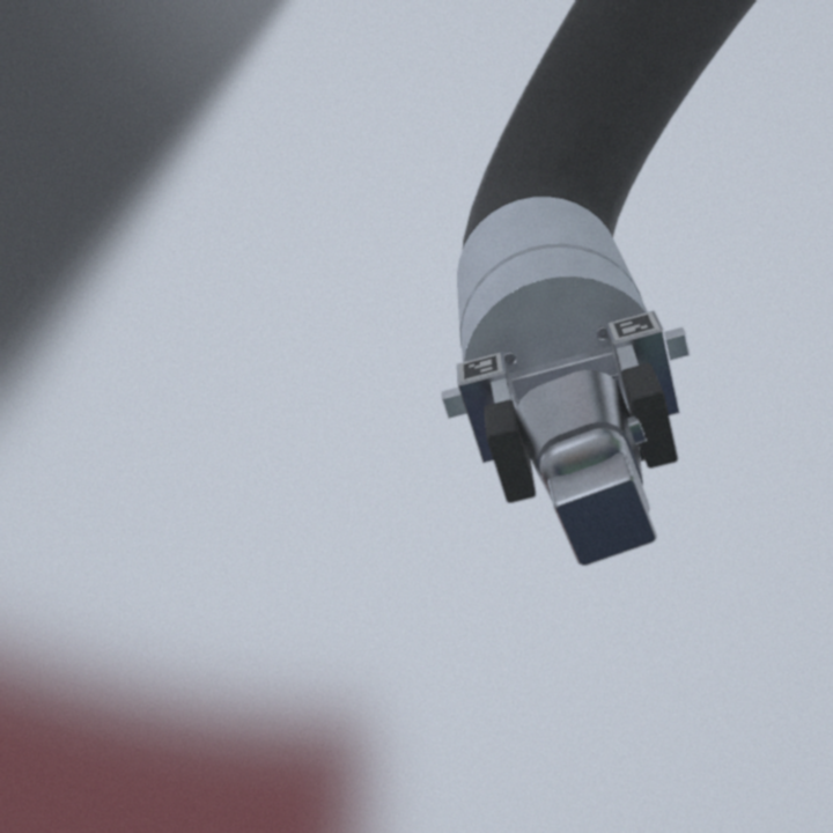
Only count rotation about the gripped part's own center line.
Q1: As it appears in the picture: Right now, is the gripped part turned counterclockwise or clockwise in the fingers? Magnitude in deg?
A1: Counterclockwise, 6°

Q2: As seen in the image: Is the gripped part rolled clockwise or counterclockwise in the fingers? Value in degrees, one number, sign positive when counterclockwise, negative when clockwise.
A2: 6

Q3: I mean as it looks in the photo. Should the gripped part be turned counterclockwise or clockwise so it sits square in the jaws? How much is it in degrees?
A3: Clockwise, 6°

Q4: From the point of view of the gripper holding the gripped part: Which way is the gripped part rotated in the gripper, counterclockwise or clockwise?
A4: Clockwise

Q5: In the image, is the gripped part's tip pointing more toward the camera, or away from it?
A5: Toward
